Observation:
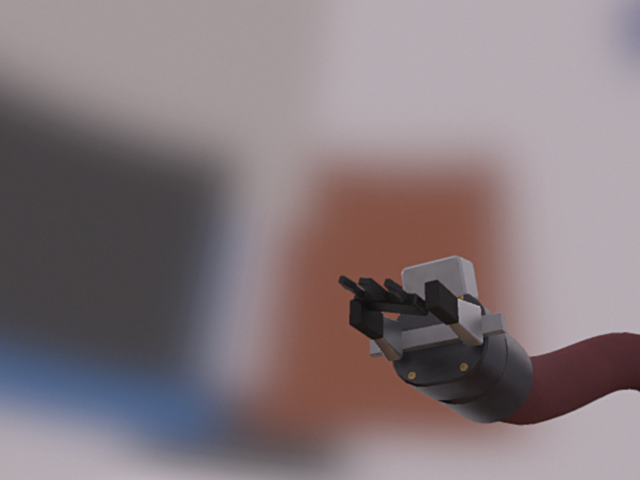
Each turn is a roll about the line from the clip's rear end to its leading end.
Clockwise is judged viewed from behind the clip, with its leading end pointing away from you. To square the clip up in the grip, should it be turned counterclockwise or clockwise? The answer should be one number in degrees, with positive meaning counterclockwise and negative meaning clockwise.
-16.9
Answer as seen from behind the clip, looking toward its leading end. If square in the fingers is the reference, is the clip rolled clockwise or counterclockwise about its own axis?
counterclockwise
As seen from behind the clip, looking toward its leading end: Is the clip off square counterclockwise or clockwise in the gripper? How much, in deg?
counterclockwise, 16.9°
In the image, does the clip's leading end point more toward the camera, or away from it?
toward
